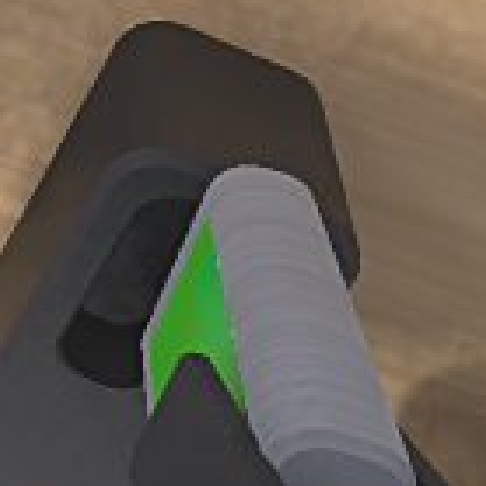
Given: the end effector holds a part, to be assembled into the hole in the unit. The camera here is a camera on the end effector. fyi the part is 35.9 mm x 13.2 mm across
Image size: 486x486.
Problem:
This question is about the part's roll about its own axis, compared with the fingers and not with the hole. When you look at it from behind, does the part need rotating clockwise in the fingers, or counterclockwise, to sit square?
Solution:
clockwise

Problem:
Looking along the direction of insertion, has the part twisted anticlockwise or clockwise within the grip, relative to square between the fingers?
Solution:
anticlockwise

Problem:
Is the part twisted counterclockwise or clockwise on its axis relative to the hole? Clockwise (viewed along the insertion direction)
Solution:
Counterclockwise

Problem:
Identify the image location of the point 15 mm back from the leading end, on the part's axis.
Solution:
[238, 350]

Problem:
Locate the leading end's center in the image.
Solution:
[223, 274]

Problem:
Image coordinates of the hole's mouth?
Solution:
[144, 302]

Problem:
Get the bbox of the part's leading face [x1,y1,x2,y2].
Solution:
[151, 169, 301, 369]

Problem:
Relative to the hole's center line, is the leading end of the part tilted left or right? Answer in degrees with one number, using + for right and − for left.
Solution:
-4

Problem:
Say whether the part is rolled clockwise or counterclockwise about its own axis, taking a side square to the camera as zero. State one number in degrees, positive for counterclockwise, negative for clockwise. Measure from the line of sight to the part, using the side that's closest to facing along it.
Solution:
-29

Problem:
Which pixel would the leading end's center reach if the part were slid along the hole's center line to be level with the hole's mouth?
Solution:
[221, 257]

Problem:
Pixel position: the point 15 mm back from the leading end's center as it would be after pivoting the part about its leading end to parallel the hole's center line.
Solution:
[228, 351]

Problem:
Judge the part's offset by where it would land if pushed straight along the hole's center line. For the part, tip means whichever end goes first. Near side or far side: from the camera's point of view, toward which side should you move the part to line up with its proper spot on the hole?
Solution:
Far side

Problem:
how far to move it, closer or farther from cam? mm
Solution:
farther, 9 mm
